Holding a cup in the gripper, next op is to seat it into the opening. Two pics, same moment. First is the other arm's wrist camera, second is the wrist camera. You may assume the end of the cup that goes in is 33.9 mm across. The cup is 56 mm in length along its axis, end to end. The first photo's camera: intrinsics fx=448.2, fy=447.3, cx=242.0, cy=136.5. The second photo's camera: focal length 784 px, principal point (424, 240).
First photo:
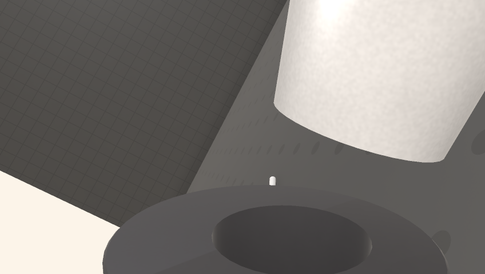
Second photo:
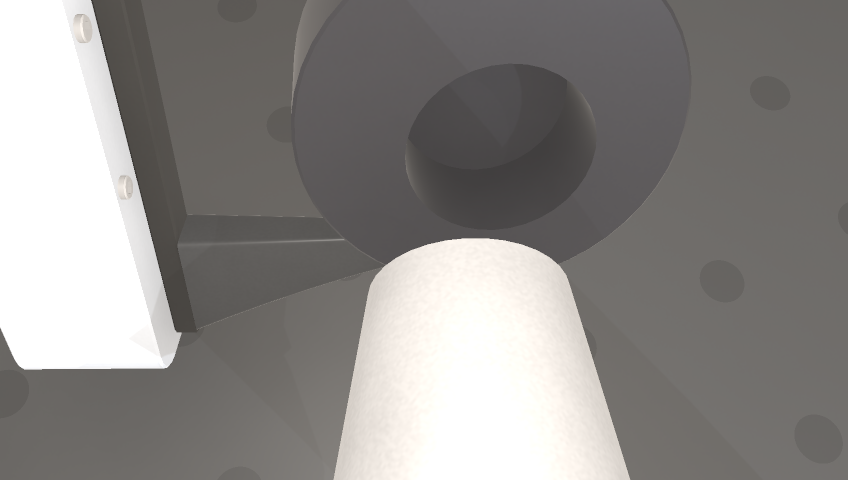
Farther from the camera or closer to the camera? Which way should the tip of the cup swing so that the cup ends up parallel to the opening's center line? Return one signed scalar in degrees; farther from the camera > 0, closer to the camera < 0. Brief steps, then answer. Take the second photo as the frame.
If it were straight, the cup would be seen about 44° from end-on
It's seen about 57° from end-on
Its tail end leans 57 - 44 = 13° farther from the camera, so its tip points closer to the camera
Answer: 13

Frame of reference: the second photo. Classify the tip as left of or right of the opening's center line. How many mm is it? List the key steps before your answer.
Tip at (468, 299), opening at (501, 153)
Gap along the axis ≈ 28.3 mm
Pushed straight in, it lands at (446, 202)
Its miss has a component of 65.7 px left
Scale that way ≈ 5.2 px/mm
Offset = 65.7 / 5.2 = 12.6 mm
Answer: left, 12.6 mm

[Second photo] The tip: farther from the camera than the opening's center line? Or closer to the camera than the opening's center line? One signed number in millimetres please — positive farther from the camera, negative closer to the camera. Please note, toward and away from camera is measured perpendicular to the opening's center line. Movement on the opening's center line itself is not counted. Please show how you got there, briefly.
The second photo: tip at (468, 299), opening at (501, 153)
The first photo: tip at (356, 125), opening at (290, 235)
Let g be the gap along the axis, d the offset away from the second photo's camera, and s the offset to the right in the second photo
s ≈ -12.6 mm
In the second photo it looks 21.4 mm out along the axis: 0.56 g + 0.83 d + 0.06 s = 21.4
In the first photo it looks 22.0 mm out along the axis: 0.9 g + 0.18 d + 0.39 s = 22.0
Solving: g = 28.4 mm, d = 7.5 mm
Answer: 7.5

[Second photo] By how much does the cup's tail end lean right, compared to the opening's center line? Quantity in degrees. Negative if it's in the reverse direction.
-9

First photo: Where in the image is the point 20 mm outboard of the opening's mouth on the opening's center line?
(293, 152)

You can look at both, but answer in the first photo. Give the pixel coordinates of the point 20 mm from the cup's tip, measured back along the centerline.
(392, 24)

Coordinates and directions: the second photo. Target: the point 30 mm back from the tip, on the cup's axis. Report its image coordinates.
(478, 473)

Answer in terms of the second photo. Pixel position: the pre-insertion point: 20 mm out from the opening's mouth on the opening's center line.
(523, 215)

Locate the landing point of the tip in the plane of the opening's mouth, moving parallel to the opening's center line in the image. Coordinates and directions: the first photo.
(347, 256)
